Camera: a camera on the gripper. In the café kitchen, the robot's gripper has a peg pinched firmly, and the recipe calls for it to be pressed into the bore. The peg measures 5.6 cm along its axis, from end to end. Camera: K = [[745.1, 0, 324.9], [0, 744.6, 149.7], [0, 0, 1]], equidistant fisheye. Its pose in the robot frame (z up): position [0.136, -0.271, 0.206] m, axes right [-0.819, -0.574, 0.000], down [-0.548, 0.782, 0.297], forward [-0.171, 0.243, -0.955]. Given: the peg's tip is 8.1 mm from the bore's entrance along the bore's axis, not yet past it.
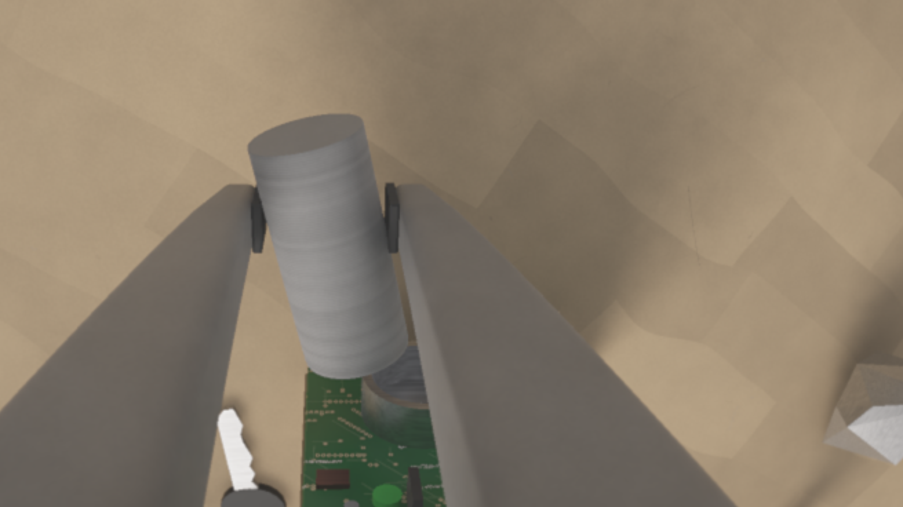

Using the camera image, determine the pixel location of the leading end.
[356, 346]
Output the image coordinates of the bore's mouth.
[423, 372]
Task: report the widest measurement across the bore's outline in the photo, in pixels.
104 px
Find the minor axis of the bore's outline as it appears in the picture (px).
58 px
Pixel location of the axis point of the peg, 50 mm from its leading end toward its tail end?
[310, 158]
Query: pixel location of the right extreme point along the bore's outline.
[475, 374]
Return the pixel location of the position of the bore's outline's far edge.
[422, 345]
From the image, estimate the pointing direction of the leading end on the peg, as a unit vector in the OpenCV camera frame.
[0.22, 0.93, 0.31]
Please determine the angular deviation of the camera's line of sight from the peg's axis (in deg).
57°
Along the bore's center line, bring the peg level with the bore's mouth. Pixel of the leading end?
[355, 373]
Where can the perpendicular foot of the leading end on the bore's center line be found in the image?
[425, 345]
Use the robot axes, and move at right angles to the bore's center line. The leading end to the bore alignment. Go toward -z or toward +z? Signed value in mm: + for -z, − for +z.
0.0
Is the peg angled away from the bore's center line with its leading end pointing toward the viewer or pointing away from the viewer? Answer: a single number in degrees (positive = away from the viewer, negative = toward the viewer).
2
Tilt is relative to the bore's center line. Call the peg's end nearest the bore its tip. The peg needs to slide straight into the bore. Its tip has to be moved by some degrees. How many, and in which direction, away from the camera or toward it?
2 degrees, toward the camera.
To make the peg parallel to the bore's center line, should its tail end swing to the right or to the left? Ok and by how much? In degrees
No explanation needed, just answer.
right, 12°
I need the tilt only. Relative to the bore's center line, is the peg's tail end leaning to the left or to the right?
left
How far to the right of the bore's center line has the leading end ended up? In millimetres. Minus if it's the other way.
-16.9
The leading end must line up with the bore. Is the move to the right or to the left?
right
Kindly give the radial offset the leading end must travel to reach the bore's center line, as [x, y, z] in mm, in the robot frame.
[-13.9, -9.8, 0.0]
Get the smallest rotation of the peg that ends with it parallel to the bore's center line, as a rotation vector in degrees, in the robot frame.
[1, 1, -12]
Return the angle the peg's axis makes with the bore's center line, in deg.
12°
